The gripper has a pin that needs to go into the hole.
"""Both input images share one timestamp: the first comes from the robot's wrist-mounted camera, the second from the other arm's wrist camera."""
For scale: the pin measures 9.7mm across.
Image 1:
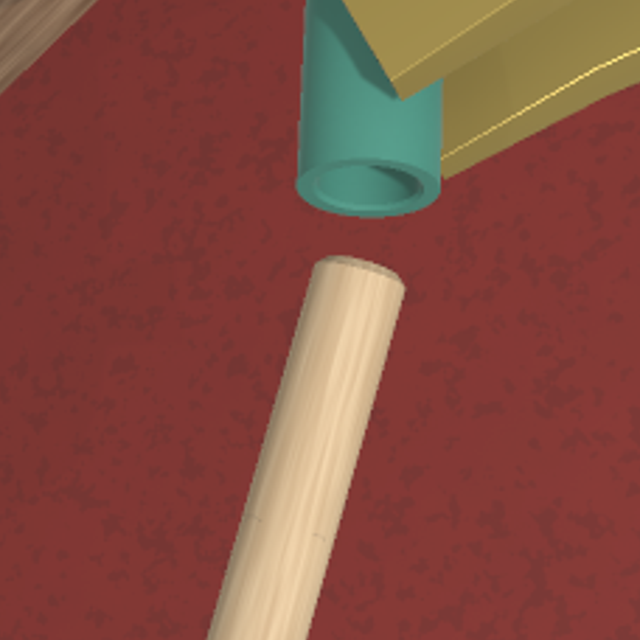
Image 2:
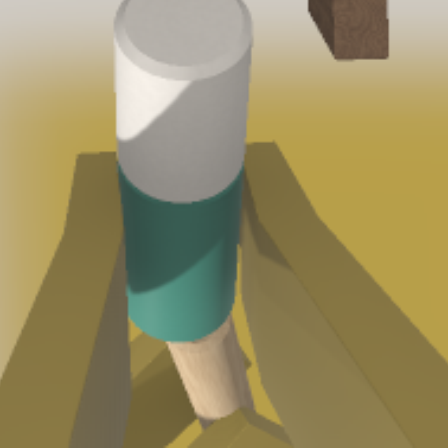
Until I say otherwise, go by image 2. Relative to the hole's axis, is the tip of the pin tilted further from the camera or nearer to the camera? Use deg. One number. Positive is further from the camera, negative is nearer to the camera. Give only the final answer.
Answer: -17
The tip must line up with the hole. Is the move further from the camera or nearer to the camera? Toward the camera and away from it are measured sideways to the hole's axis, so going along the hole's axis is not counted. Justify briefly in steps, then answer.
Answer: Image 2: tip at (194, 314), hole at (177, 290)
Image 1: tip at (362, 266), hole at (368, 188)
Let g be the gap along the axis, d the offset away from image 2's camera, and s the offset to the right in image 2
s ≈ 2.3 mm
In image 2 it looks 3.0 mm out along the axis: 0.52 g - 0.85 d + 0.01 s = 3.0
In image 1 it looks 8.1 mm out along the axis: 0.91 g + 0.16 d + 0.38 s = 8.1
Solving: g = 7.7 mm, d = 1.2 mm
Answer: Nearer
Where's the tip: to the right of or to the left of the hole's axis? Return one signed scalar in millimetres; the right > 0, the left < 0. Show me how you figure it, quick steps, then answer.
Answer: Tip at (194, 314), hole at (177, 290)
Gap along the axis ≈ 7.8 mm
Pushed straight in, it lands at (195, 282)
Its miss has a component of 17.4 px to the right
Scale that way ≈ 7.67 px/mm
Offset = 17.4 / 7.67 = 2.3 mm
Answer: +2.3
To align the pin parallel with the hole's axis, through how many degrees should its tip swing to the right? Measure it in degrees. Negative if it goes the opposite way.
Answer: +5
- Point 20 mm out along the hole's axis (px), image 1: (361, 369)
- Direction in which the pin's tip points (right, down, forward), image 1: [0.28, -0.95, 0.10]
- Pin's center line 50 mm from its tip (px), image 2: (219, 391)
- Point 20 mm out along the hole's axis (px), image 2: (176, 368)
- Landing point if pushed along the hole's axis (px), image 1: (365, 198)
